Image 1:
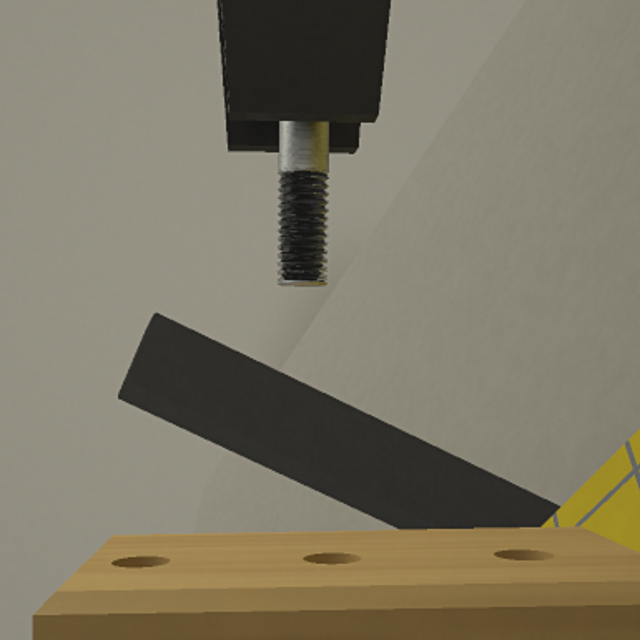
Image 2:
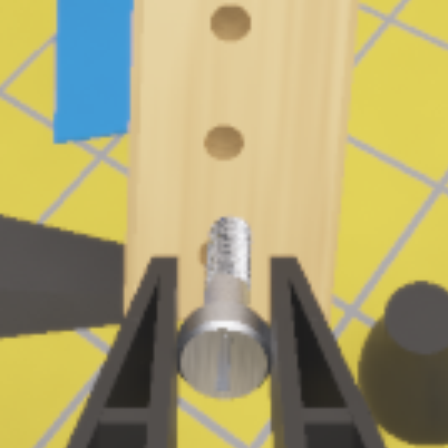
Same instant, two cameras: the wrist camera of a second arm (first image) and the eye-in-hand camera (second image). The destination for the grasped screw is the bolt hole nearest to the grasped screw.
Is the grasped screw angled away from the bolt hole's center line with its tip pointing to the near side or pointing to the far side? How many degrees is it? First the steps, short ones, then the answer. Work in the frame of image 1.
If it were straight, the grasped screw would be seen about 96° from end-on
It's seen about 93° from end-on
Its back end leans 96 - 93 = 3° to the near side, so its tip points to the far side
Answer: Far side, 3°
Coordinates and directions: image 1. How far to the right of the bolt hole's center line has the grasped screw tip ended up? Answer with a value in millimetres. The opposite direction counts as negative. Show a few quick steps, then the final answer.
Tip at (302,285), bolt hole at (332,558)
Gap along the axis ≈ 30.1 mm
Pushed straight in, it lands at (309,559)
Its miss has a component of 22.9 px left
Scale that way ≈ 9.18 px/mm
Offset = 22.9 / 9.18 = 2.5 mm
Answer: -2.5
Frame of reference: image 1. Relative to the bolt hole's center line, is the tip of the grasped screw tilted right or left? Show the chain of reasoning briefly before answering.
Tip at (302,285)
10 mm back along its center line: (303,198)
If it were straight, that would be at (299,199)
The difference has a component of 3.6 px right
At about 8.66 px/mm, that's 3.6 / 8.66 = 0.4 mm
Its back end leans asin(0.4 / 10) = 2° that way, so its tip points left
Answer: Left
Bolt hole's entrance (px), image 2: (223,143)
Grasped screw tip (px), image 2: (230,233)
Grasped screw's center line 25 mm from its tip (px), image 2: (224,357)
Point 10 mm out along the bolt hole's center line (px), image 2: (225,174)
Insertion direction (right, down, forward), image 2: [-0.02, -0.30, 0.95]
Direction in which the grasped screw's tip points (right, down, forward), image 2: [0.04, -0.34, 0.94]
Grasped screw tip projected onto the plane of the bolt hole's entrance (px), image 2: (223,129)
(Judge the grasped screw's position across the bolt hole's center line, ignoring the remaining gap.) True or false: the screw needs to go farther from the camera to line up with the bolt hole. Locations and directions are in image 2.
True
